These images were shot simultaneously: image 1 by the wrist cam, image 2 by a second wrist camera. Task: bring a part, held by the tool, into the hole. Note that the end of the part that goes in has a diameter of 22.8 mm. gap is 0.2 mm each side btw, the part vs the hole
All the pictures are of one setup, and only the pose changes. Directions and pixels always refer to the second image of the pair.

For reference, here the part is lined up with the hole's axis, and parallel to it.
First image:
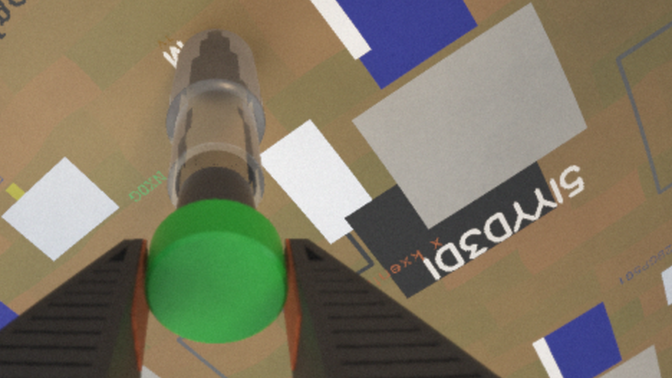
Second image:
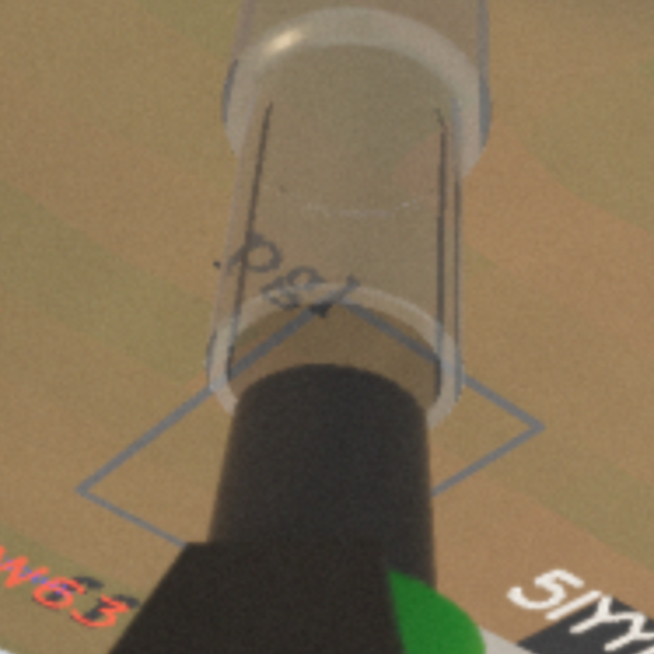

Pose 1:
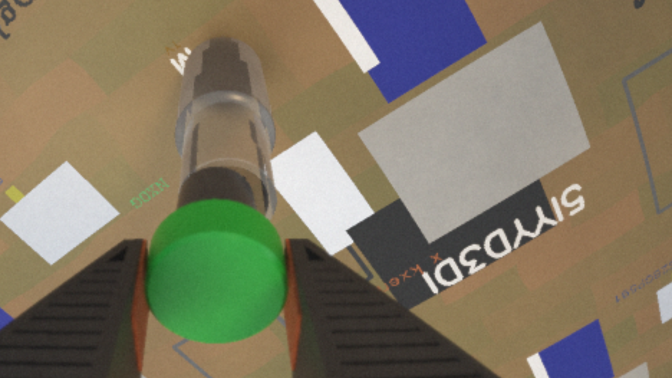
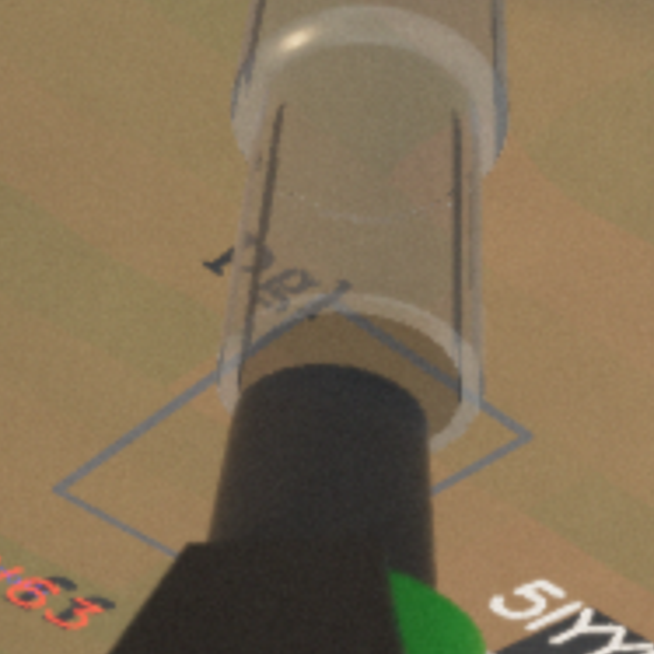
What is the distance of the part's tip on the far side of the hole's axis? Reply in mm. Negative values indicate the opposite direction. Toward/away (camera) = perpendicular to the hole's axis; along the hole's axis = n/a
3.6
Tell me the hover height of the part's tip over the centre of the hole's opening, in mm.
2.4 mm

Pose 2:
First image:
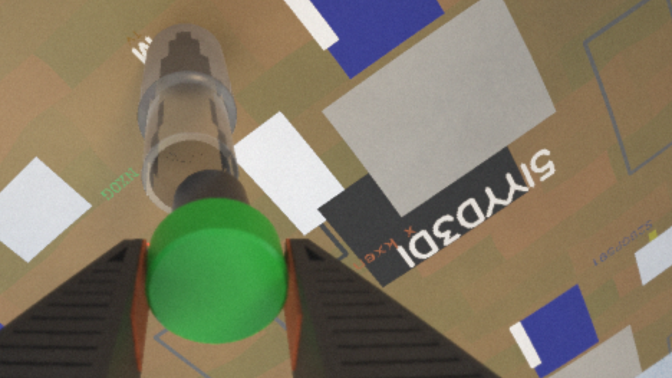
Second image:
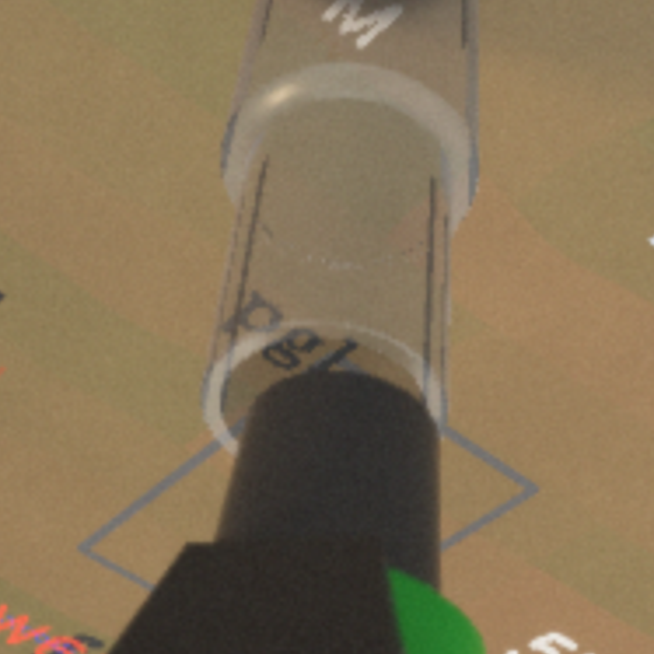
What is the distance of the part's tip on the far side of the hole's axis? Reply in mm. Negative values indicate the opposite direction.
-5.9
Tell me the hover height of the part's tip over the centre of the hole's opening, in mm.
8.7 mm
